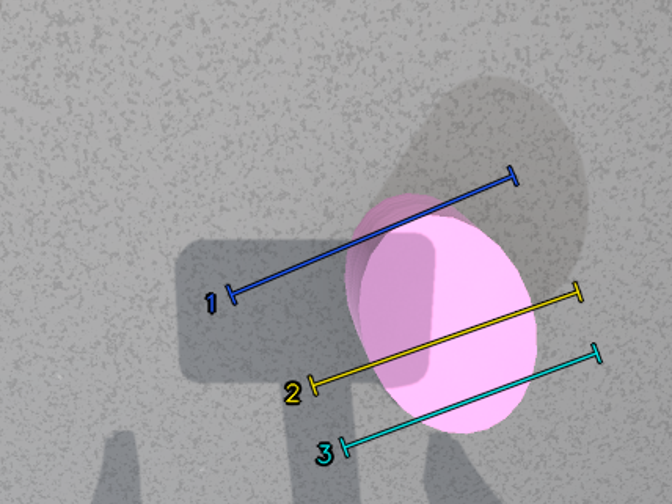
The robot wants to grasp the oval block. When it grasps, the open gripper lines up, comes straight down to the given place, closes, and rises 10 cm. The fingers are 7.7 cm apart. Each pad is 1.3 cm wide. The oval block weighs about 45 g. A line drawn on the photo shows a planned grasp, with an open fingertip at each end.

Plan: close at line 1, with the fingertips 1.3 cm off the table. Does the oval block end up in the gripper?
No.
